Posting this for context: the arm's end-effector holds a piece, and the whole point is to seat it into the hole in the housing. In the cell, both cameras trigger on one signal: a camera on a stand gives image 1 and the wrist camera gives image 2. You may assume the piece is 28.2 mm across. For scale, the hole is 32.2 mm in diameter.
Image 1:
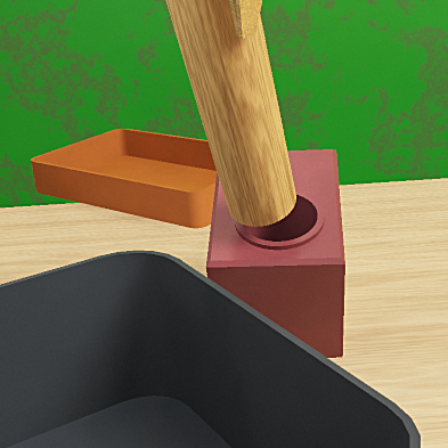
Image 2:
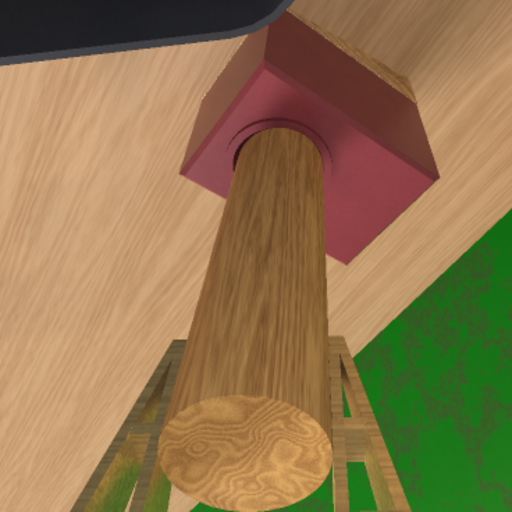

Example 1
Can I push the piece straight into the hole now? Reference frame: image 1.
No. Swing the piece's rear end 7 deg right and 5 deg farther from the camera, pivoting on its tip. Shift the piece 7 mm right and 3 mm farther from the camera. Then slide it straight in.
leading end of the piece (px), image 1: [261, 201]
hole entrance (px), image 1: [279, 216]
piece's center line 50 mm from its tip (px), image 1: [237, 101]
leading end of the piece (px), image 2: [280, 167]
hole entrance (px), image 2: [278, 167]
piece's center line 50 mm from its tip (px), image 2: [270, 252]
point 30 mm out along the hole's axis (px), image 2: [274, 221]
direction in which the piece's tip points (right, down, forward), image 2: [-0.01, -0.46, 0.89]
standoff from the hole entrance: 11 mm
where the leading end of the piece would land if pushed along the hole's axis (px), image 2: [281, 150]
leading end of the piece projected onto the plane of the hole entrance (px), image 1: [263, 221]
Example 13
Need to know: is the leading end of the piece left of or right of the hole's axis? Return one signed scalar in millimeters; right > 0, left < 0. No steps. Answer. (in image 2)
1
